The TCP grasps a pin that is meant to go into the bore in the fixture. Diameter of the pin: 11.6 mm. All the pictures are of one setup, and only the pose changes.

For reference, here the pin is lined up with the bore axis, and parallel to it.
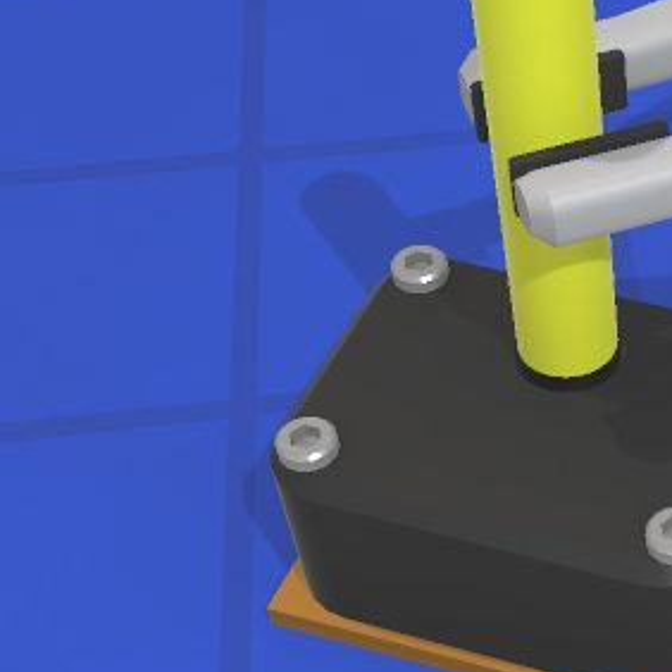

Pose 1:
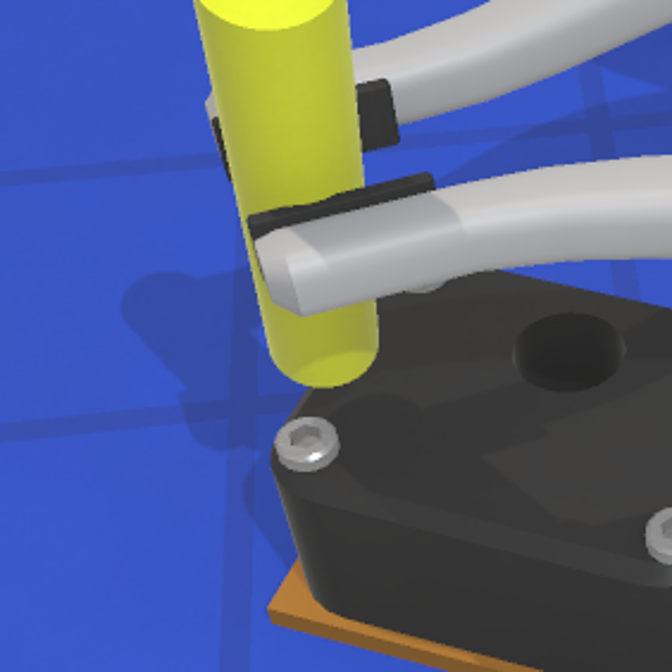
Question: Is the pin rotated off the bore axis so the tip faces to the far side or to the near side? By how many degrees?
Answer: 18.1° to the far side

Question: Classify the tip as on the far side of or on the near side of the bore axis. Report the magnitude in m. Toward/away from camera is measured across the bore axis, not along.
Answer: 0.0049 m to the near side

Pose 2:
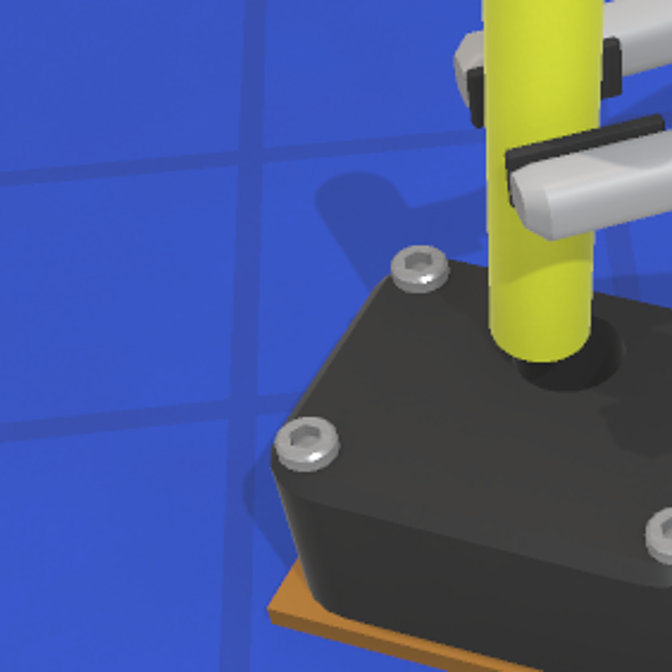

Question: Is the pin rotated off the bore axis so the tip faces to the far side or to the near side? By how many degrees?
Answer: 3.4° to the far side

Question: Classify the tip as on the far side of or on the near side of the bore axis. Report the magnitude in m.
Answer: 0.0028 m to the far side

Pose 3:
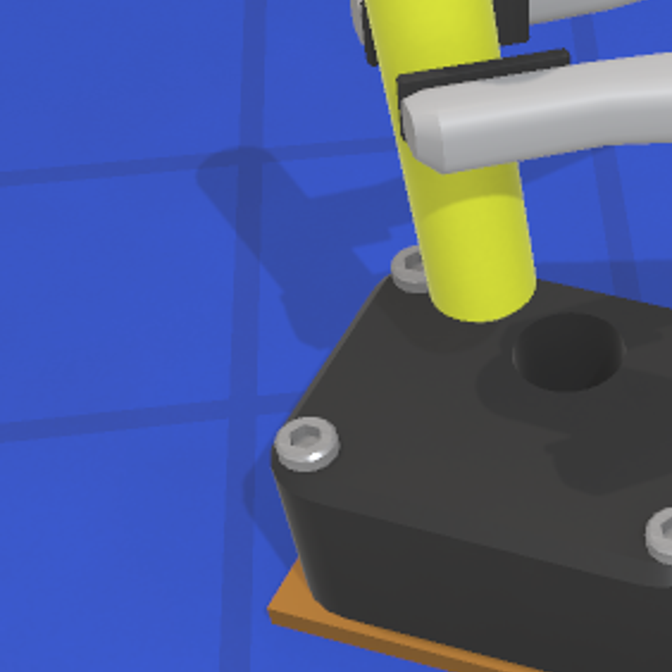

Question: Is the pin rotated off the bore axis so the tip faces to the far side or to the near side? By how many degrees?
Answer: 1.4° to the near side

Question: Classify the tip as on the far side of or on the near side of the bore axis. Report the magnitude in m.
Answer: 0.0025 m to the near side

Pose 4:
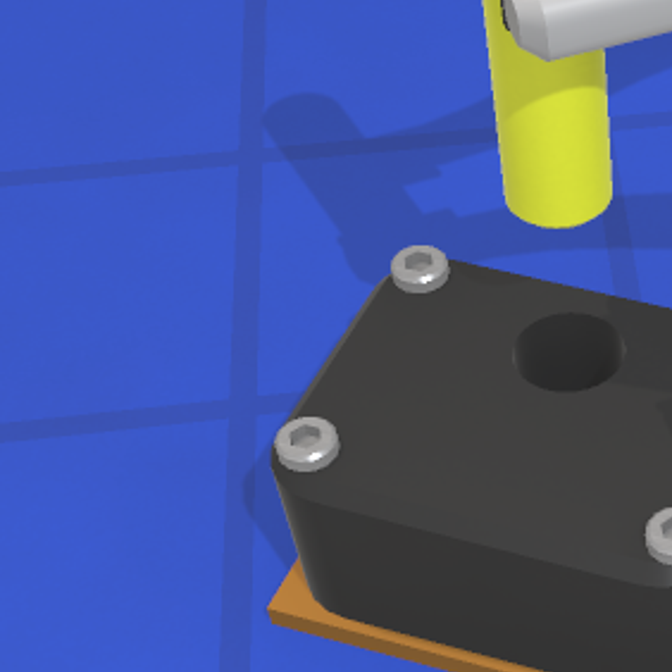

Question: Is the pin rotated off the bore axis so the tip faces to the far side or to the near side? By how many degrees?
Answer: 1.9° to the near side

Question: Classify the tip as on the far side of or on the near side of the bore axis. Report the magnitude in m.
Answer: 0.0025 m to the far side

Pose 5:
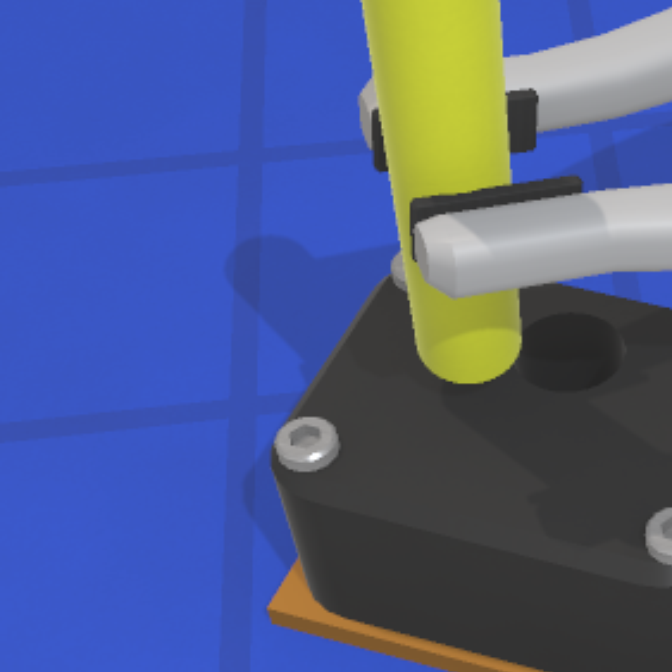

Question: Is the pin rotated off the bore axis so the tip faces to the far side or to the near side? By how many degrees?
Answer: 12.5° to the far side

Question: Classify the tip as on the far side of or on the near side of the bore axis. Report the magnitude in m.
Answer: 0.0030 m to the near side

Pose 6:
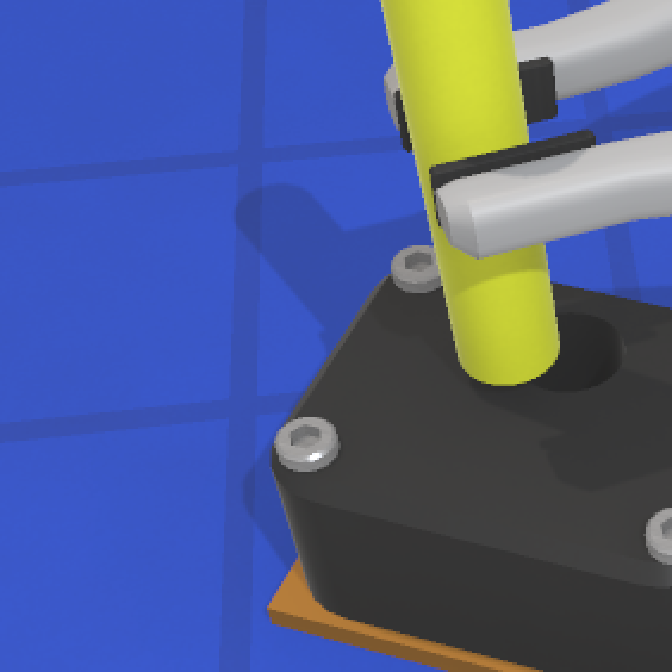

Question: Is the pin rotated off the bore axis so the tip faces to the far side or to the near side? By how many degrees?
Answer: 0.9° to the far side

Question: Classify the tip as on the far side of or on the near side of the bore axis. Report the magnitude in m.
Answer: 0.0021 m to the near side

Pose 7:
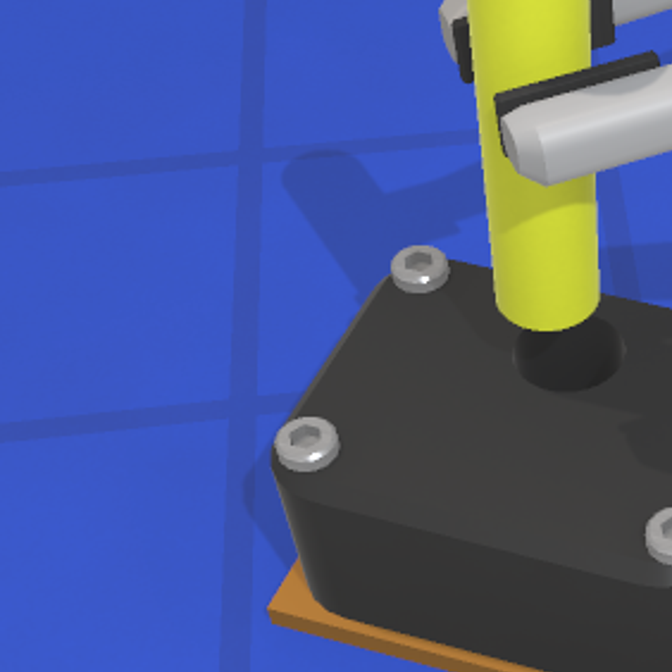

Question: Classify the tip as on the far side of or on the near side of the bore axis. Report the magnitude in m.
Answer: 0.0005 m to the near side
